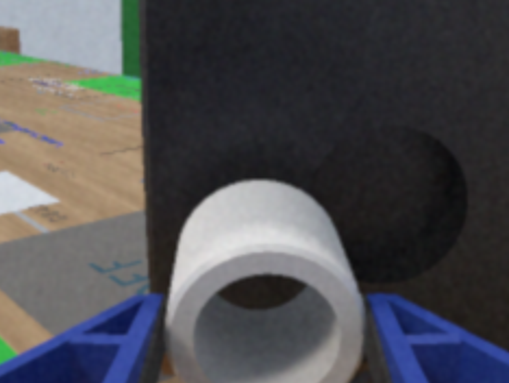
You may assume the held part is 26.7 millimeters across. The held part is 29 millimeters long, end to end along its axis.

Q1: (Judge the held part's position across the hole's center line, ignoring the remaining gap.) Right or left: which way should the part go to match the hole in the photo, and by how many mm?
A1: Right, 23.8 mm

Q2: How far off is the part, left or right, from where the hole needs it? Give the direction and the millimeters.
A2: 23.8 mm left
